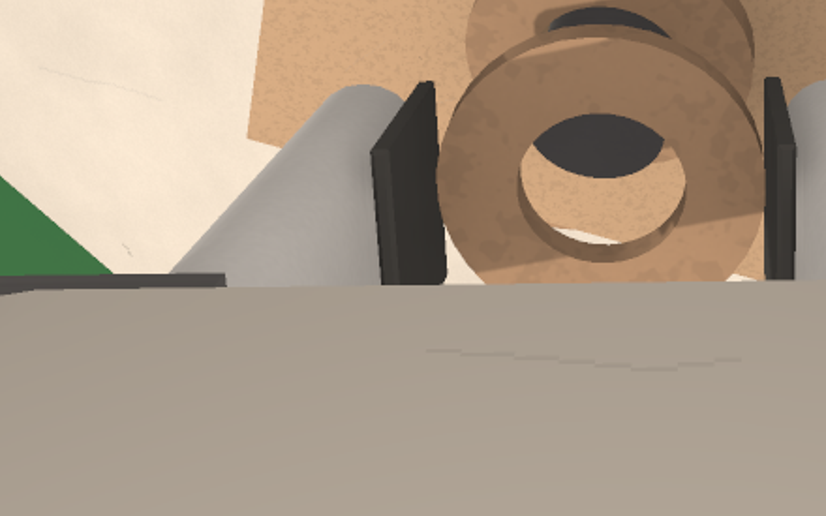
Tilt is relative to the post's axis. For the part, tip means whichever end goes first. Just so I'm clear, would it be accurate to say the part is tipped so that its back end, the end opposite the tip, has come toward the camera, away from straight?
Yes
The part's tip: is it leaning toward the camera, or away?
away
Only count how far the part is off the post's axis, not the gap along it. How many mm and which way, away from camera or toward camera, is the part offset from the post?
3 mm toward the camera.
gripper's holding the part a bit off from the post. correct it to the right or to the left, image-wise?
to the left
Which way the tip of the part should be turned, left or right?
It should be turned to the right.
